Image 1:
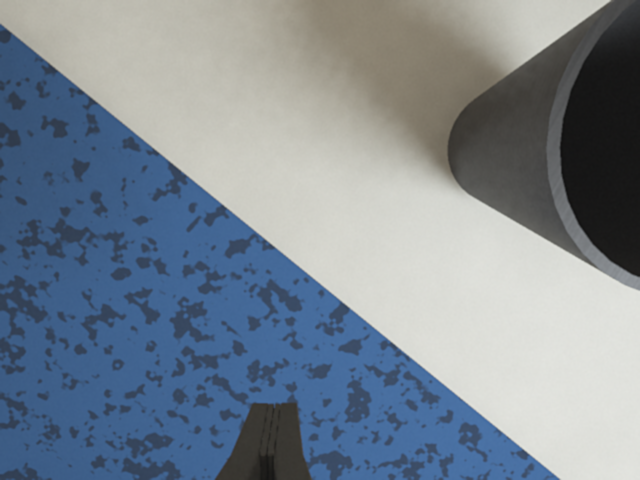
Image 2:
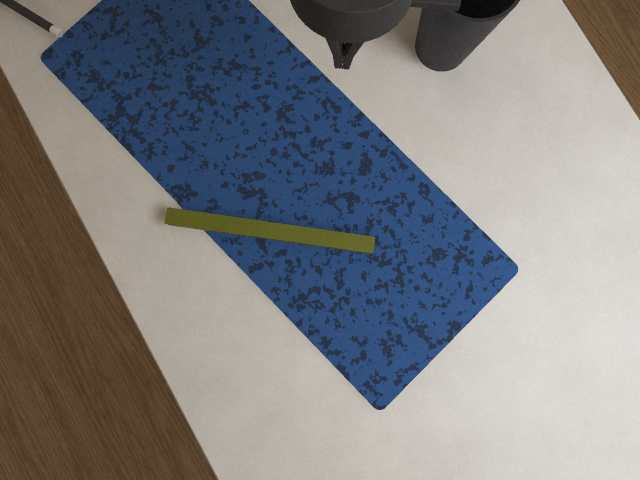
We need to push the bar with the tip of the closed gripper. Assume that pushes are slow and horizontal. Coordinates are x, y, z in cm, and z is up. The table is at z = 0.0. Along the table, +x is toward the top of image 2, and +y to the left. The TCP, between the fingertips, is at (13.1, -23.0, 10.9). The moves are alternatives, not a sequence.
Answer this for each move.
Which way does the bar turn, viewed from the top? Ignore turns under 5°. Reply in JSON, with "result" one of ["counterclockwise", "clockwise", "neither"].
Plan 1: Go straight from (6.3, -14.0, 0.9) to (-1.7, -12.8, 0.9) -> {"result": "counterclockwise"}
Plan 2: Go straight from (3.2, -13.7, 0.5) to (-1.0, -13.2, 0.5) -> {"result": "counterclockwise"}
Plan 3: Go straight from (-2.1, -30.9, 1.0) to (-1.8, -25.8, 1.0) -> {"result": "neither"}
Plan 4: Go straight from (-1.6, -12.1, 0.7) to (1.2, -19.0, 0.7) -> {"result": "neither"}
